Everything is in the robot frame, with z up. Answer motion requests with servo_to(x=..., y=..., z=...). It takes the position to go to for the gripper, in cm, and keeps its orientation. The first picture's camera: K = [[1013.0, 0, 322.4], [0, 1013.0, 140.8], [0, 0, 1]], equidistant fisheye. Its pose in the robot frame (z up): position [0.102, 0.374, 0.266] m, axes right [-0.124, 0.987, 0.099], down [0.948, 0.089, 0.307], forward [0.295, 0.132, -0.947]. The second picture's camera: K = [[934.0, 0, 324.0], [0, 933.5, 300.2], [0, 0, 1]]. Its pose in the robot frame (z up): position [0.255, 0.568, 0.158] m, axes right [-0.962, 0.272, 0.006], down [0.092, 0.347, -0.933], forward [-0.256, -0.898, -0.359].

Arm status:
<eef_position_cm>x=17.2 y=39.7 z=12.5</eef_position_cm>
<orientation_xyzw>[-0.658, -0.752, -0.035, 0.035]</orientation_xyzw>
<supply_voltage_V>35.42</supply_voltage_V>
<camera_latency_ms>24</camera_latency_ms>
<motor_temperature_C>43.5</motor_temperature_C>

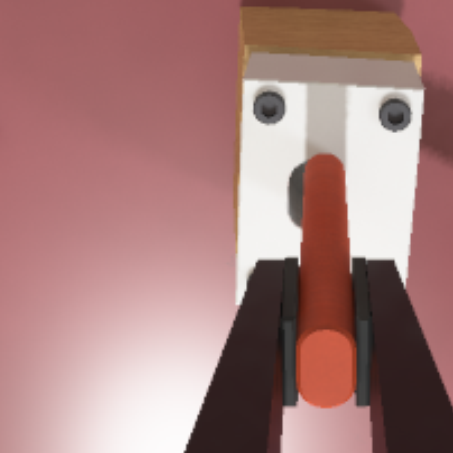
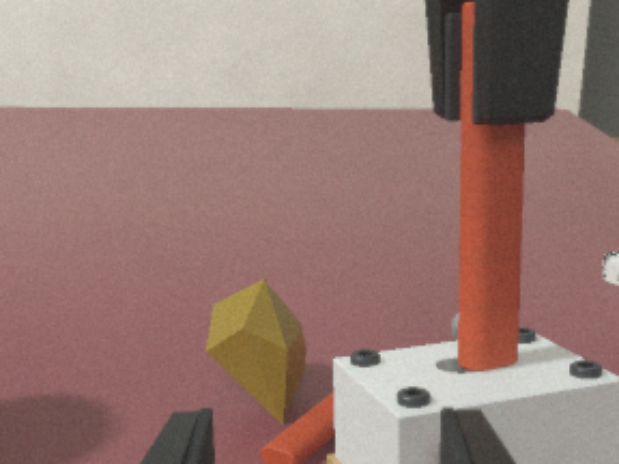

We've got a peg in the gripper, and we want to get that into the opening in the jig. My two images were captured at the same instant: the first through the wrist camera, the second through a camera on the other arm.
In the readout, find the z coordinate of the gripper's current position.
12.5 cm
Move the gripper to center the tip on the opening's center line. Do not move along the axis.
servo_to(x=17.5, y=39.5, z=12.5)
